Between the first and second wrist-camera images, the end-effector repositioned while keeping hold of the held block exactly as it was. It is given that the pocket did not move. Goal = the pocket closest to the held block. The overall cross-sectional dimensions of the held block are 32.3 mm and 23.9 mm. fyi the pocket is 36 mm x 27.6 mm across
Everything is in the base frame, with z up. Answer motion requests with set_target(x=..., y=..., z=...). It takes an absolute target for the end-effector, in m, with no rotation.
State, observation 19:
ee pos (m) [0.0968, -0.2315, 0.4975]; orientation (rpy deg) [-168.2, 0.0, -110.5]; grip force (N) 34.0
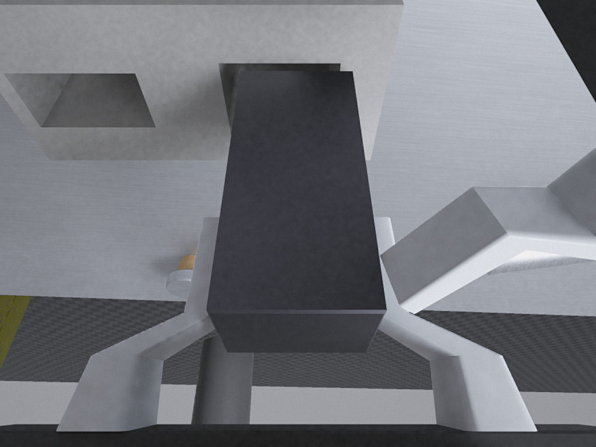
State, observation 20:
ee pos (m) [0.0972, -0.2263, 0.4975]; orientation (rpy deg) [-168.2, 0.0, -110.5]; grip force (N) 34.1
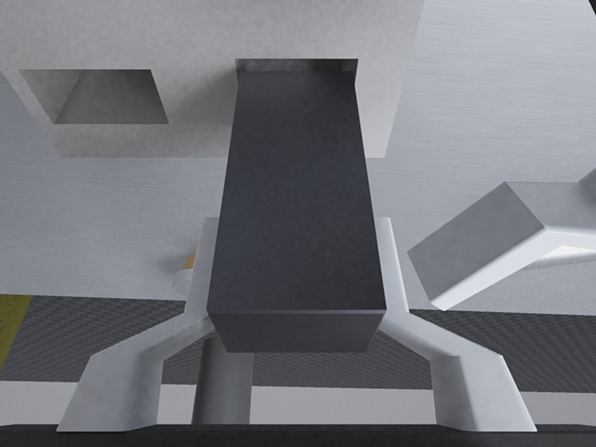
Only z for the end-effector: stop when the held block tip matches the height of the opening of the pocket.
set_target(x=0.0972, y=-0.2263, z=0.4941)
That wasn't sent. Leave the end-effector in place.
set_target(x=0.0972, y=-0.2263, z=0.4975)
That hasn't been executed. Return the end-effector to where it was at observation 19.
set_target(x=0.0968, y=-0.2315, z=0.4975)
